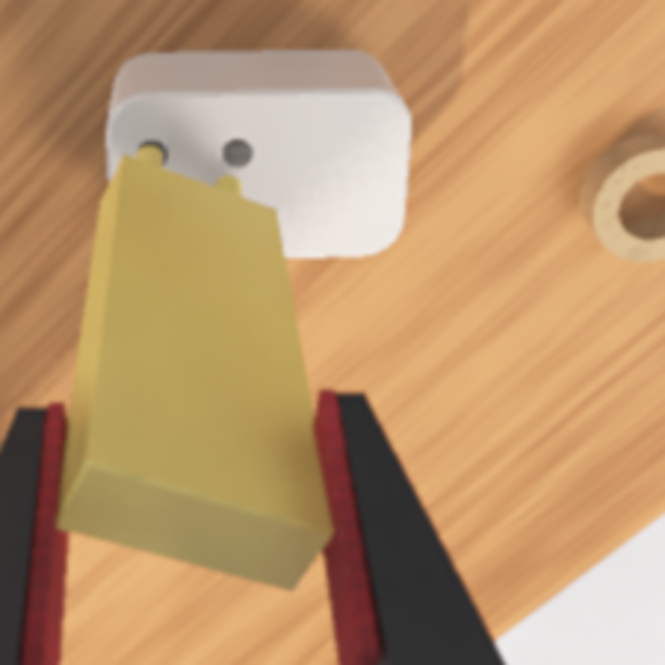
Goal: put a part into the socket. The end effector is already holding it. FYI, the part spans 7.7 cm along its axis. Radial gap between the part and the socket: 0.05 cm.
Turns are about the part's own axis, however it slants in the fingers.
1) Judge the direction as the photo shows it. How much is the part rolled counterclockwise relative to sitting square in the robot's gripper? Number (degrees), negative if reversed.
-24

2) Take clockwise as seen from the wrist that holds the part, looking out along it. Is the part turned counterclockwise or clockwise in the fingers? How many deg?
24 deg clockwise
